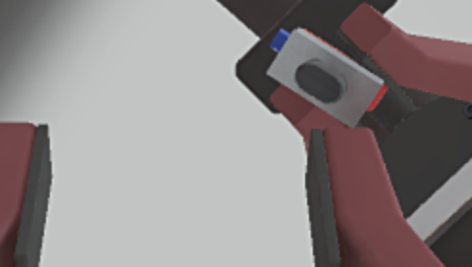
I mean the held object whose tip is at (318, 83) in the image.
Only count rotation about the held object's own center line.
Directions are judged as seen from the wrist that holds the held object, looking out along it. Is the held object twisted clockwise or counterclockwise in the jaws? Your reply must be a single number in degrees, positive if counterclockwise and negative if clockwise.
-12

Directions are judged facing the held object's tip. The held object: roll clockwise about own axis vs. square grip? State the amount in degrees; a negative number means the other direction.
-12

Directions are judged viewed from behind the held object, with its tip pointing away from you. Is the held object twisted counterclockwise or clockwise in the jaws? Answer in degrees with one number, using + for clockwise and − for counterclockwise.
12

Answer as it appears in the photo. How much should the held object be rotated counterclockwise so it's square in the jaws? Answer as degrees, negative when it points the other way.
-12
